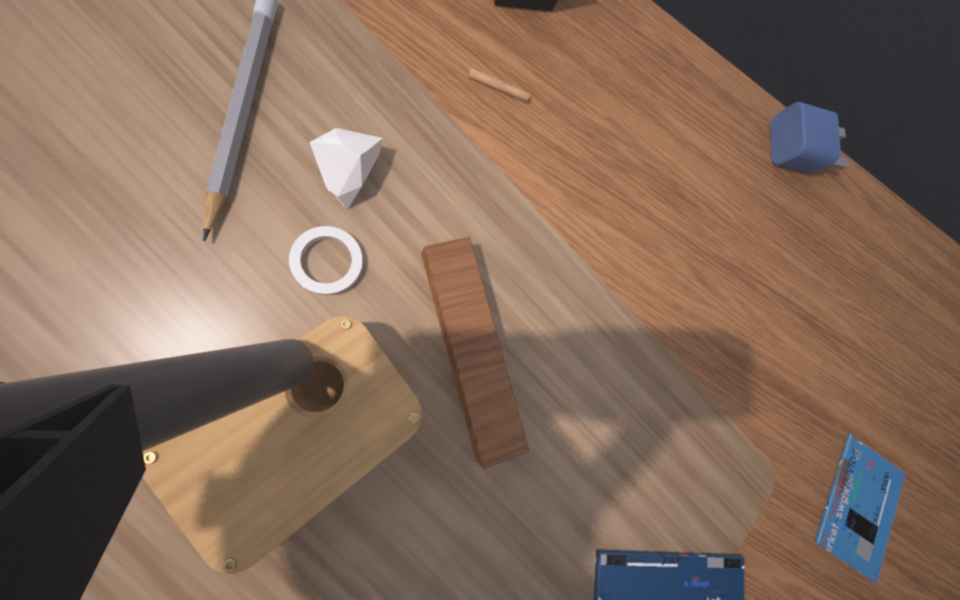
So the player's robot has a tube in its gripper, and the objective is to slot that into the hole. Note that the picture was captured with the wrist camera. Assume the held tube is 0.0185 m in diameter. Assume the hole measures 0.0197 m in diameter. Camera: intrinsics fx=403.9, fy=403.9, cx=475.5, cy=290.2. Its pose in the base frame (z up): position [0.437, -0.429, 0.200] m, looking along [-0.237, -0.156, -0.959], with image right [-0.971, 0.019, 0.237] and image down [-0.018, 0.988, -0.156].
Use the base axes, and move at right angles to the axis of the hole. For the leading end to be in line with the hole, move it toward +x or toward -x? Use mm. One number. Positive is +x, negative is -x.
-9.7
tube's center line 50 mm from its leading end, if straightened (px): (249, 366)
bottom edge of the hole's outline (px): (315, 412)
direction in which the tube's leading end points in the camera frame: [0.01, 0.04, 1.00]
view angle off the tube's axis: 26°
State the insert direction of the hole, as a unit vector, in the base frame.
[0.00, 0.00, -1.00]
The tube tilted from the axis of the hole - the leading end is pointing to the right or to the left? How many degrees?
right, 14°
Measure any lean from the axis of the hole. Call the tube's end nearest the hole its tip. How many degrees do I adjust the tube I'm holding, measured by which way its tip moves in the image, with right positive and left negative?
-14°
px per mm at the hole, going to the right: 2.7
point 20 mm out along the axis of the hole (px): (308, 390)
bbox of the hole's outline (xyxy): [289, 361, 343, 412]
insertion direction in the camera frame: [-0.24, 0.16, 0.96]
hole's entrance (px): (317, 386)
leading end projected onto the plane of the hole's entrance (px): (291, 362)
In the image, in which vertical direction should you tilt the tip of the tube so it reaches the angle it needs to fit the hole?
Down
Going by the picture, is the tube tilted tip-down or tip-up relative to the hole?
tip-up
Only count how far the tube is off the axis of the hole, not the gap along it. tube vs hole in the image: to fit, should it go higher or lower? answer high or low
low
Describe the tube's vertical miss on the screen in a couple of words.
Too far up
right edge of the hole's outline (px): (343, 386)
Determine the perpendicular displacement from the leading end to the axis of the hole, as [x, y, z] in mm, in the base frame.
[-9.7, 9.4, 0.0]
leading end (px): (289, 363)
